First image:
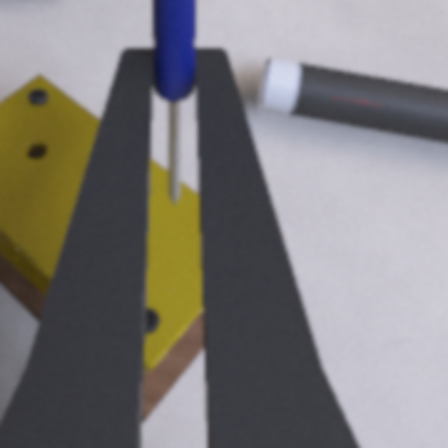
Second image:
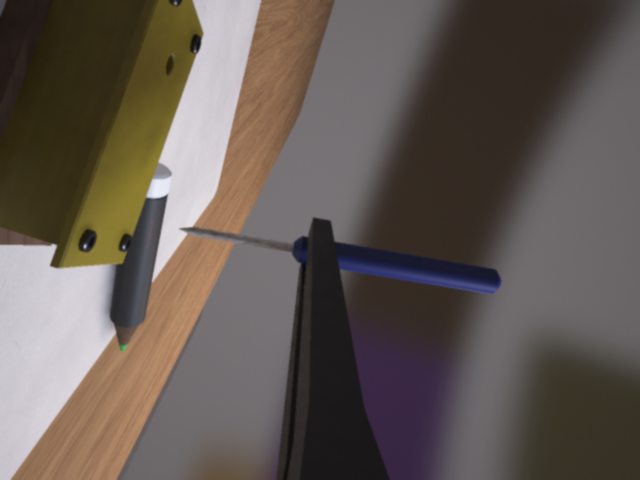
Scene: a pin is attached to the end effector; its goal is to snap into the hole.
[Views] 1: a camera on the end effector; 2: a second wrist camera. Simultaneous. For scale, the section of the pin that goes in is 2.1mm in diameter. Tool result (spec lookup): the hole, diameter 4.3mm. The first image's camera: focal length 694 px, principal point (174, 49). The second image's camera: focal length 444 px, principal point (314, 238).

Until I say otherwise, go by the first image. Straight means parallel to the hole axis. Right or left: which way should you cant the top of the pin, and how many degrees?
Right, 4 degrees

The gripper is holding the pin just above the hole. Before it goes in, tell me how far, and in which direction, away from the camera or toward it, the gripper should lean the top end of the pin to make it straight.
8 degrees, toward the camera

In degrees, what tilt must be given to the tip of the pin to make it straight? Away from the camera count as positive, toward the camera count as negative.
+8°

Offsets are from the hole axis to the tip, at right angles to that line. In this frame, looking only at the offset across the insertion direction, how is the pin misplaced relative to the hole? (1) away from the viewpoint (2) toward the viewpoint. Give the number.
2

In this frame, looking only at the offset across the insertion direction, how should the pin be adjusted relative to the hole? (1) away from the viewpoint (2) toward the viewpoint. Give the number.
1

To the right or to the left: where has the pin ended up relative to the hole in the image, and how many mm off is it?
To the right, 26 mm

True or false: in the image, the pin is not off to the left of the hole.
True
